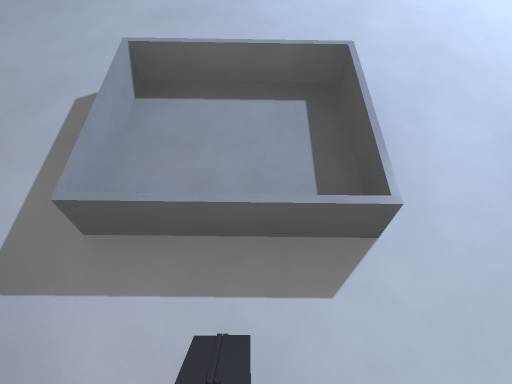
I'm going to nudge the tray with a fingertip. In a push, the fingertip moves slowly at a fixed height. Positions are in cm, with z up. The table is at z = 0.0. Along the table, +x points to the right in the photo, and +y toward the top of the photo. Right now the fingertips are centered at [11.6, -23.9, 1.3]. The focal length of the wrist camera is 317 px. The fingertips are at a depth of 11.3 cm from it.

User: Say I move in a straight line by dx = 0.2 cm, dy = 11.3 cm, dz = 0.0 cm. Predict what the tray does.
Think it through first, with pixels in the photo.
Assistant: The push goes from [222, 353] to [237, 128].
In the photo, it goes mostly up.
The center of mass is at [235, 133]. Projected to the push's height, it's at [235, 128].
The push's line passes through the center of mass.
Pushing up, through the center of mass, slides it with almost no turn.
Answer: It slides along with almost no turn.
